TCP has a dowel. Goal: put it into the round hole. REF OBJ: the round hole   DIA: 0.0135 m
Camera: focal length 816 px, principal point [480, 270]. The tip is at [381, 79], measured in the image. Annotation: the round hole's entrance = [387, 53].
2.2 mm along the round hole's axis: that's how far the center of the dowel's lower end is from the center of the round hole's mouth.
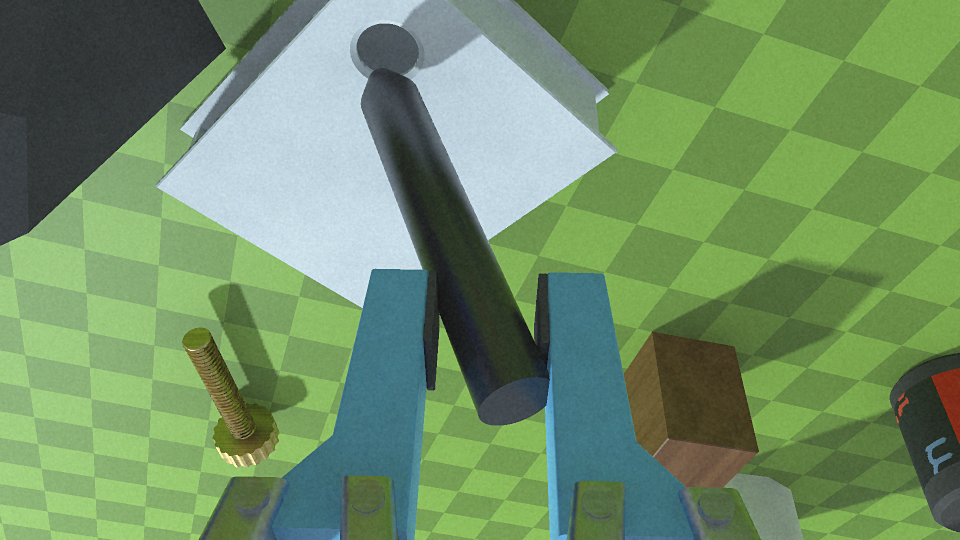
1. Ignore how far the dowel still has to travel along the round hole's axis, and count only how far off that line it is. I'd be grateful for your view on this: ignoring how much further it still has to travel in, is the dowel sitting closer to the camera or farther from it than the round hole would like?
farther
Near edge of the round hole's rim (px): [392, 26]
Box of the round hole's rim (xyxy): [355, 25, 418, 79]
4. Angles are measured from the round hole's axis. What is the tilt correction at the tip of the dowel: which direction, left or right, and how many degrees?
Right, 20°
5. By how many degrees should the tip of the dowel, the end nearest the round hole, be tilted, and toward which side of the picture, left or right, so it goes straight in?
20° to the right
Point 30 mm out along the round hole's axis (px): [371, 141]
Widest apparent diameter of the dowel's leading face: 27 px
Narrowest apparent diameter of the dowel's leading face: 22 px
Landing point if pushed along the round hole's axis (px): [382, 73]
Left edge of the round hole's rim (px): [356, 46]
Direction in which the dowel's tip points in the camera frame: [-0.32, -0.73, 0.61]
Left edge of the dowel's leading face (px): [368, 79]
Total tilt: 20°
